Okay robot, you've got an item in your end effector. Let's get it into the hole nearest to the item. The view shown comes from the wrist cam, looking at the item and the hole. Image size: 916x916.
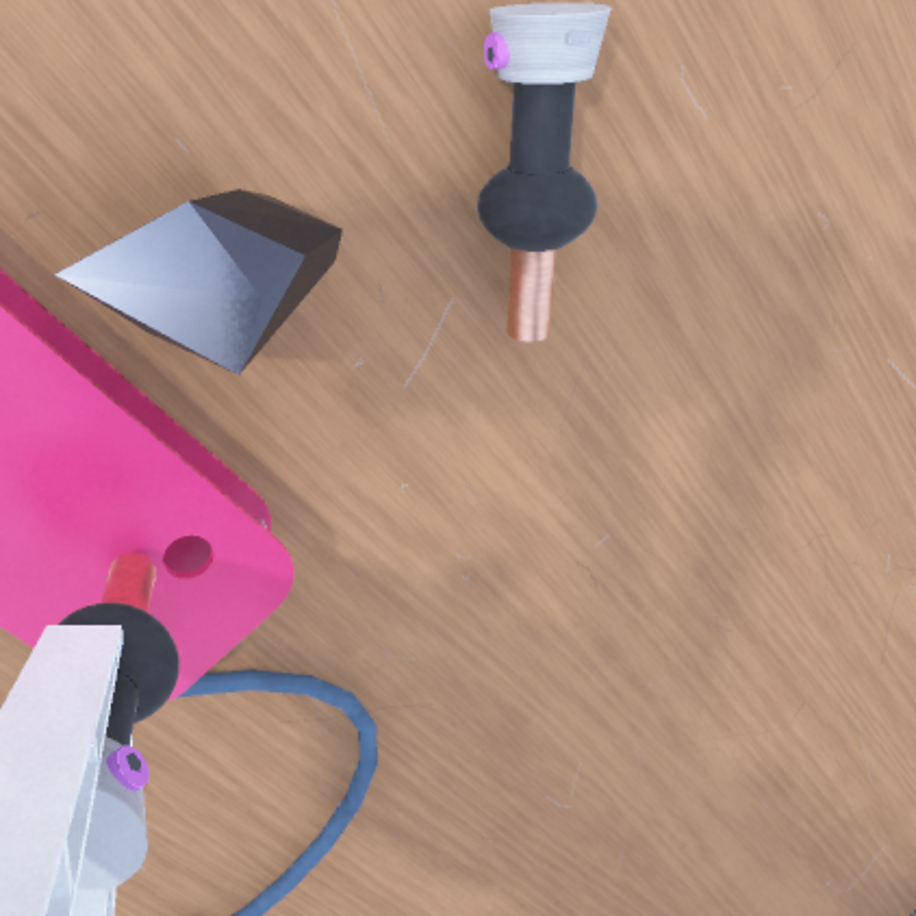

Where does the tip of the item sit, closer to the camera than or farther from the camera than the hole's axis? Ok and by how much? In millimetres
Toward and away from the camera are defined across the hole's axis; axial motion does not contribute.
Closer, 2.5 mm
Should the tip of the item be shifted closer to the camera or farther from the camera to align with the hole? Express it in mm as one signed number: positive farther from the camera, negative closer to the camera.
2.5
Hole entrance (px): (188, 557)
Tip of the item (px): (133, 570)
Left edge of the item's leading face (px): (110, 573)
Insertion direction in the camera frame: [-0.26, -0.43, 0.87]
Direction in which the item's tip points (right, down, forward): [0.00, -0.45, 0.89]
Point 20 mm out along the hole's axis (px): (209, 625)
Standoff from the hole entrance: 3.0 mm
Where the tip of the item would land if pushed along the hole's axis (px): (131, 561)
